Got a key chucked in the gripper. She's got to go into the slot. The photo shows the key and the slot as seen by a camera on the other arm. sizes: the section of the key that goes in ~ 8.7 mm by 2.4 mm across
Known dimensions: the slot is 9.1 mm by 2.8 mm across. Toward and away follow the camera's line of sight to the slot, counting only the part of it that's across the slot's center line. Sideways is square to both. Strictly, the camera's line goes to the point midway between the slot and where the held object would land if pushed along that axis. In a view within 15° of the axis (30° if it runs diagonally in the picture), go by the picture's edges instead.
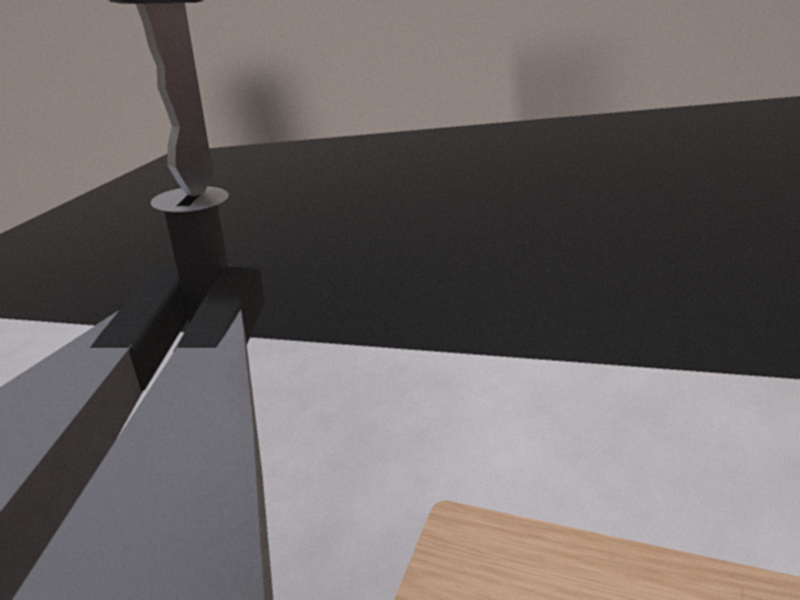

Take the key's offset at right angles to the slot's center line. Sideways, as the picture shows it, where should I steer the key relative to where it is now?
Further left

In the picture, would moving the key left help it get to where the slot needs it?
Yes

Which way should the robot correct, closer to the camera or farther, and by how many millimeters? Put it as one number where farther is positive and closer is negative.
-2.3 mm

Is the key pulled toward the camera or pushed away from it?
pushed
